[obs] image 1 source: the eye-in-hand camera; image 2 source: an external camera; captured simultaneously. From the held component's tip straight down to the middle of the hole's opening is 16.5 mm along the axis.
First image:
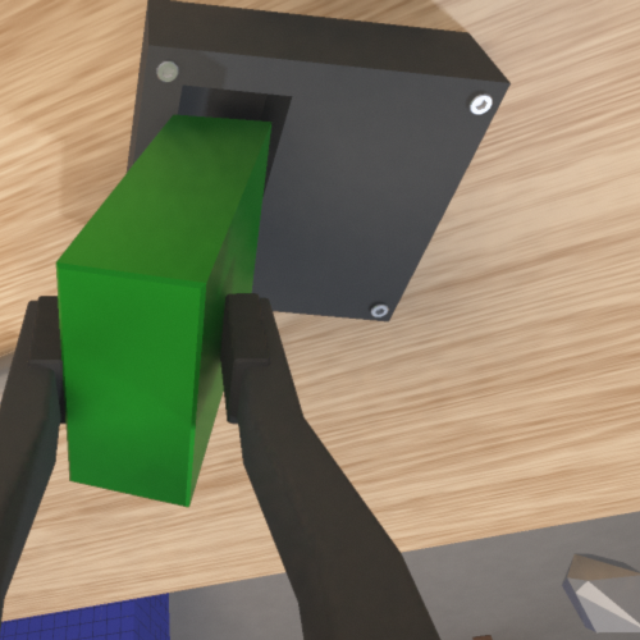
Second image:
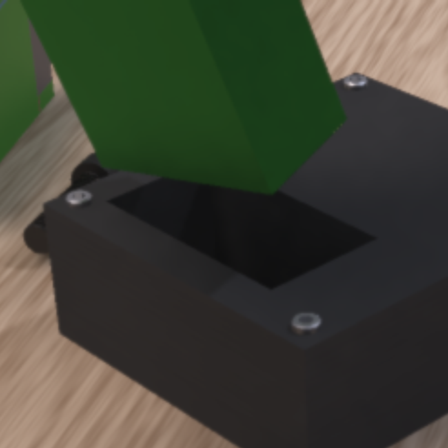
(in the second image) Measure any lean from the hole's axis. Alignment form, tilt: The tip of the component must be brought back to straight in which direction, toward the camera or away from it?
The tip must be brought back 4° toward the camera.

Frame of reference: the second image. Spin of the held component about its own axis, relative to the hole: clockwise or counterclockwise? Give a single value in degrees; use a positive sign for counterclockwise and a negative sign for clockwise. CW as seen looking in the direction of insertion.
8

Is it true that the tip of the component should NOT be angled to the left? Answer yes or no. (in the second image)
no

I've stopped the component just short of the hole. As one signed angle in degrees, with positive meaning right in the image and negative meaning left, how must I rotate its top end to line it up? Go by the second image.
18°
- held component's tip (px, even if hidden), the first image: (214, 209)
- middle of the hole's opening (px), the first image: (217, 180)
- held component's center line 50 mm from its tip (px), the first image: (170, 305)
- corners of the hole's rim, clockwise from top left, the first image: (182, 85), (292, 96), (245, 258), (154, 250)
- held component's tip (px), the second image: (222, 146)
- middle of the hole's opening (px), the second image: (238, 219)
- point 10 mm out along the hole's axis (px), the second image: (235, 174)
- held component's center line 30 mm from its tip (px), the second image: (164, 16)
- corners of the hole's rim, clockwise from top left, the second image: (105, 201), (209, 157), (378, 238), (271, 290)
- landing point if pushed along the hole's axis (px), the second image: (226, 220)
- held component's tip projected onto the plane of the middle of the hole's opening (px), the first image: (210, 175)
